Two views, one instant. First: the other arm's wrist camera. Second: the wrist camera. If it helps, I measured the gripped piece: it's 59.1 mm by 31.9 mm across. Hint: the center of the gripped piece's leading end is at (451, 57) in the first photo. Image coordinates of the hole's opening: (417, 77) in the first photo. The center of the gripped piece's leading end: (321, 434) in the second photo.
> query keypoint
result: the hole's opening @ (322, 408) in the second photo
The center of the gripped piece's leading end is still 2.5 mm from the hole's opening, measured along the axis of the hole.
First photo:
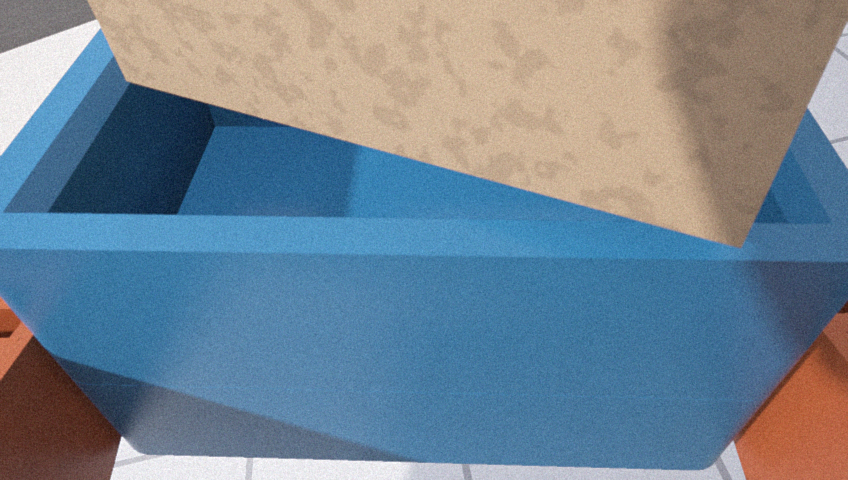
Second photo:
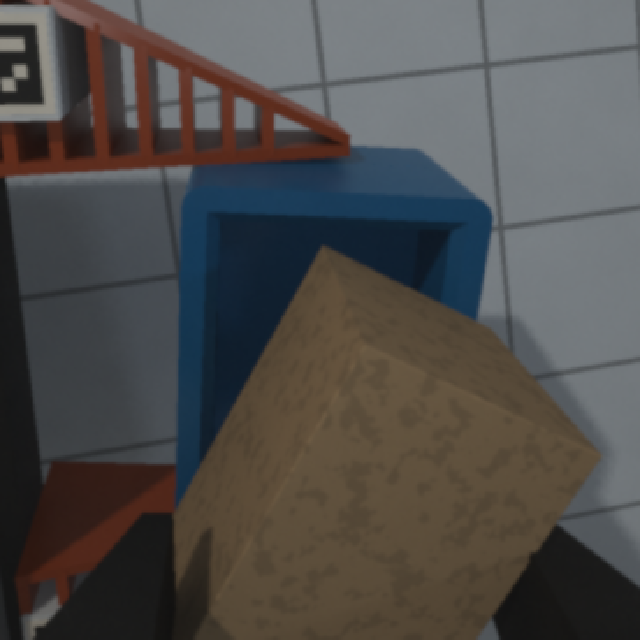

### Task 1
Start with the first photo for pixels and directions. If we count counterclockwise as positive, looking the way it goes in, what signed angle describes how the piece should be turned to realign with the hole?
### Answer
24.4°
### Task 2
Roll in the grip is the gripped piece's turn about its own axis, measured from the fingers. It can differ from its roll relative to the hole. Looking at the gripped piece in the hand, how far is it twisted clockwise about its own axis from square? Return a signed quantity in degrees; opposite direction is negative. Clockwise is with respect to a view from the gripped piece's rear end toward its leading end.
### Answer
+26.5
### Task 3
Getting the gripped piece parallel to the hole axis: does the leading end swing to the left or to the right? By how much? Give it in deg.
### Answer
left, 2.7°
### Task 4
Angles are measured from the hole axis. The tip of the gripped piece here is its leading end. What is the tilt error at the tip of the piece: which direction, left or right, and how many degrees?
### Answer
Right, 2.7°
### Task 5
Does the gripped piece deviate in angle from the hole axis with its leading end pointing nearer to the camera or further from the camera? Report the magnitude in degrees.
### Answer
nearer, 0.3°
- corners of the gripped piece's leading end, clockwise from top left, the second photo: (322, 244), (490, 327), (320, 599), (160, 537)
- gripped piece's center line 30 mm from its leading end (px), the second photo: (348, 558)
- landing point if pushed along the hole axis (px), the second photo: (320, 426)
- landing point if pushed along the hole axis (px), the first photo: (451, 79)
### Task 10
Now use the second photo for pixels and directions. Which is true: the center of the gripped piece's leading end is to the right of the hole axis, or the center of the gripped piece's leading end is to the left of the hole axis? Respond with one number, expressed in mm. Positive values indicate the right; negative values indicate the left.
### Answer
-1.0
